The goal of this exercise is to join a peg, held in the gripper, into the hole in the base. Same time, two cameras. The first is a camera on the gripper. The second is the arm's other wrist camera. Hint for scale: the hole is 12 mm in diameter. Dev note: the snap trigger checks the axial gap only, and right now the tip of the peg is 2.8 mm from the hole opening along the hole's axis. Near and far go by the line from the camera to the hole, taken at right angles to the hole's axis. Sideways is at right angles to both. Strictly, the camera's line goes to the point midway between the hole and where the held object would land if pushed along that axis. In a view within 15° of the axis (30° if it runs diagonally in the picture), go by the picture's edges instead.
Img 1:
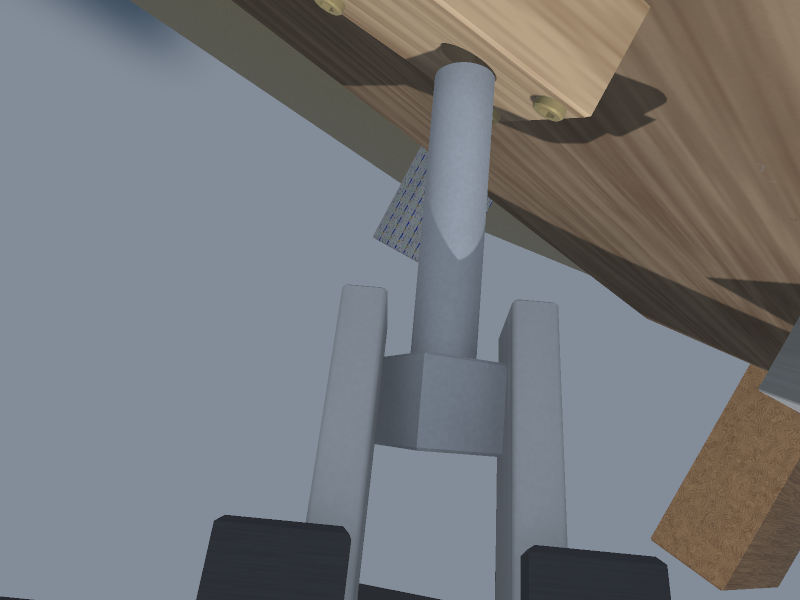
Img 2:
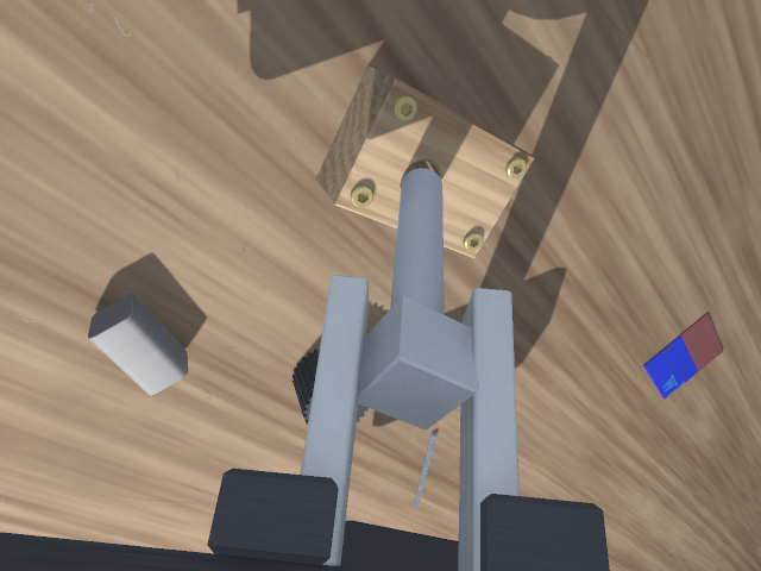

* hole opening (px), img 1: [465, 63]
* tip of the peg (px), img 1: [464, 79]
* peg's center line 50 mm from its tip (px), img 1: [445, 333]
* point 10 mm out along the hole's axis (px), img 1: [441, 109]
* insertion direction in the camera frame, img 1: [0.47, -0.88, -0.05]
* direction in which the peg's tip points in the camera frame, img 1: [0.09, -0.97, 0.21]
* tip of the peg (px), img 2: [421, 186]
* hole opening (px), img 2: [422, 182]
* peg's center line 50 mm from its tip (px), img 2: [416, 317]
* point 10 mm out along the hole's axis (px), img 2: [436, 194]
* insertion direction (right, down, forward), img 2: [-0.33, -0.49, 0.81]
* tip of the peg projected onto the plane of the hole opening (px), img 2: [417, 183]
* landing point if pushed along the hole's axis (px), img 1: [471, 66]

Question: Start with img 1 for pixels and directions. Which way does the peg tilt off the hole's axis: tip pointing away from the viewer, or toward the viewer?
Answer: away

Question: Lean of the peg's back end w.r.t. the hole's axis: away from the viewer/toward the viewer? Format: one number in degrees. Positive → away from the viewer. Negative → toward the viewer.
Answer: -18
